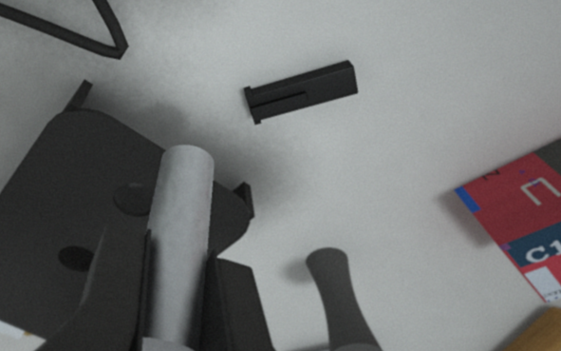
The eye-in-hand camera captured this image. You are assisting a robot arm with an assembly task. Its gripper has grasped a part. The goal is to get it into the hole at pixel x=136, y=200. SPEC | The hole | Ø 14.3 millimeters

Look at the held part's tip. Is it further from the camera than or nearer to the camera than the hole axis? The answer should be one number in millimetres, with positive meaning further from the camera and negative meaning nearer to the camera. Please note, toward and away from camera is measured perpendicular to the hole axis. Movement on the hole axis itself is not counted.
-27
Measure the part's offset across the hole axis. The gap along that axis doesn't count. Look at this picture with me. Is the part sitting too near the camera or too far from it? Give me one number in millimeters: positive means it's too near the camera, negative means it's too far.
+27 mm
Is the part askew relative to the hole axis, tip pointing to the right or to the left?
Right
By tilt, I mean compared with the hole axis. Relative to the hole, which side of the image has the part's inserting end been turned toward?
Right
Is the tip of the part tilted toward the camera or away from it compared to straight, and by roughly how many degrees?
Toward the camera, 12.3°
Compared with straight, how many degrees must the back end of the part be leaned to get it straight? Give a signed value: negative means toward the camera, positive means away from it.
-12.3°
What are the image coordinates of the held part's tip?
(187, 162)
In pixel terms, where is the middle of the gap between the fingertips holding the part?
(171, 262)
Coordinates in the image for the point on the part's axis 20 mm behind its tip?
(176, 238)
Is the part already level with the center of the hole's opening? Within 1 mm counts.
No
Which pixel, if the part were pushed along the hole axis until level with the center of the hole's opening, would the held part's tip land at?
(189, 135)
